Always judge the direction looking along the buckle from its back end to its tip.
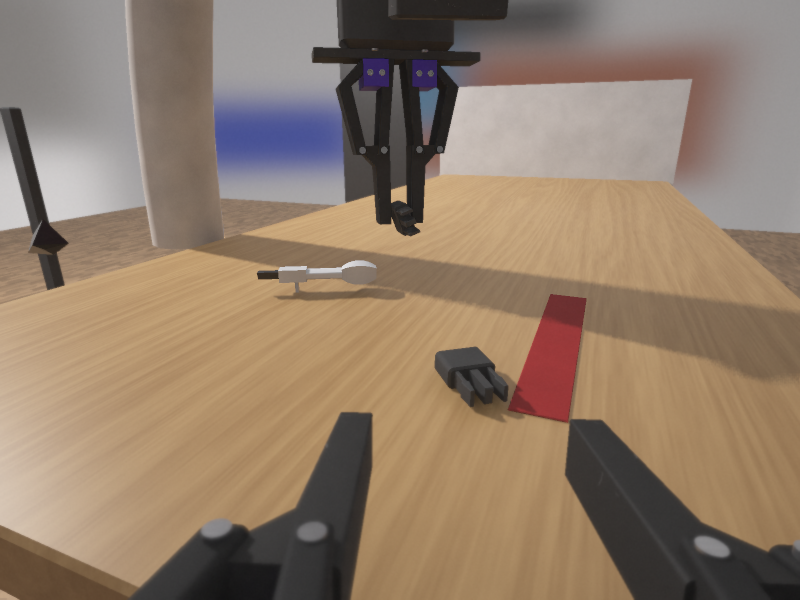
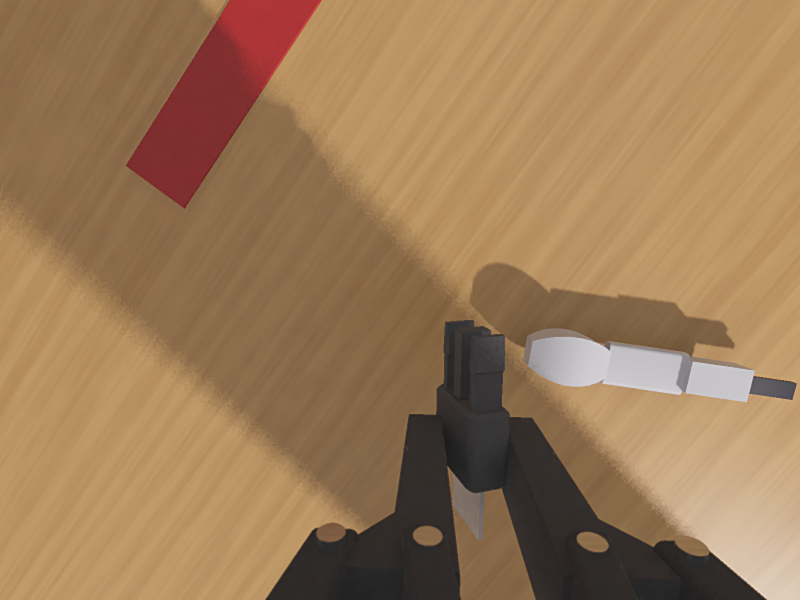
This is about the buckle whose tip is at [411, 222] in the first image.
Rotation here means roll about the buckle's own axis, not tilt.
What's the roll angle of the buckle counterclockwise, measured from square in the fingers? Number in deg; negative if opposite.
-20
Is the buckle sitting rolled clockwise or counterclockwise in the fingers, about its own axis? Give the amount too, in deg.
Clockwise, 20 degrees
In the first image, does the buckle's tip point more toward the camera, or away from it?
Toward
